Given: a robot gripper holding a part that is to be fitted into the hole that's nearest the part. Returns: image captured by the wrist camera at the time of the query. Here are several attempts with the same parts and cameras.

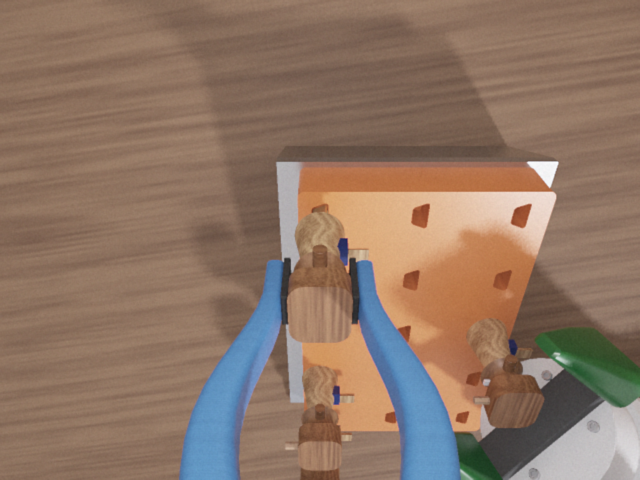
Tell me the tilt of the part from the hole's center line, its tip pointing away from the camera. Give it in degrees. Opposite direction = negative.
0.0

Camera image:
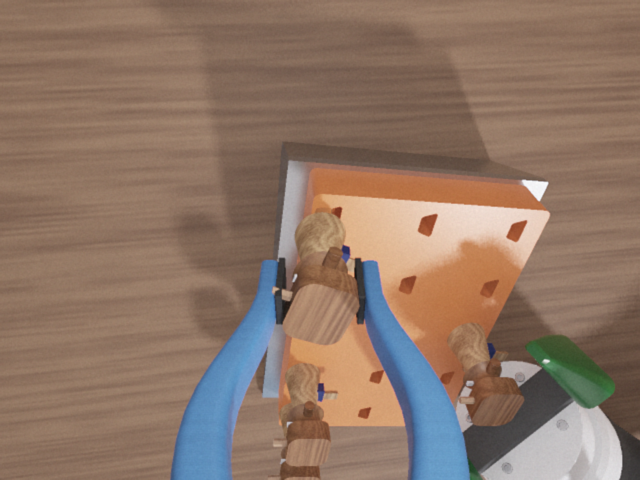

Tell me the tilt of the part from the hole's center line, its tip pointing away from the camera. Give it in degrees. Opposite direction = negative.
2.5

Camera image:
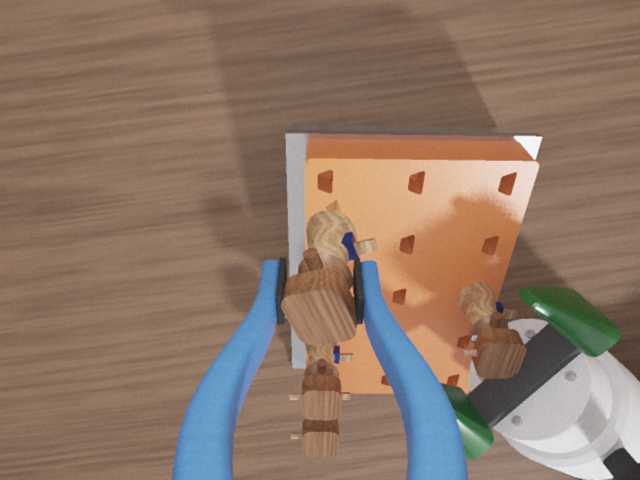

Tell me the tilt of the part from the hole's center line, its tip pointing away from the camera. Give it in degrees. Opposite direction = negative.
-3.5

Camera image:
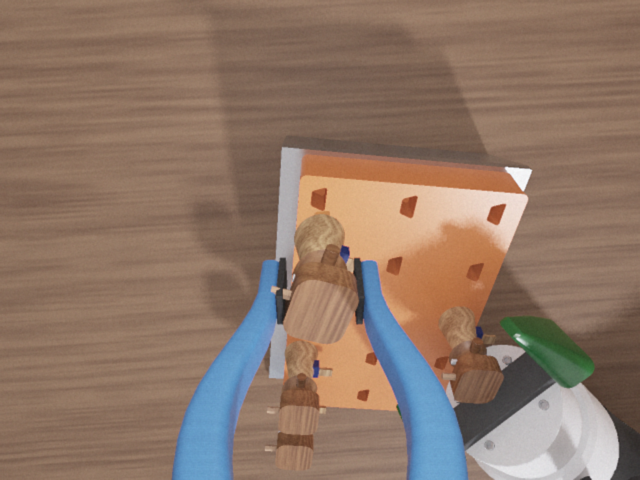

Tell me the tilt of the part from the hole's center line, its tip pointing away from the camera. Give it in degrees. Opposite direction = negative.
2.9
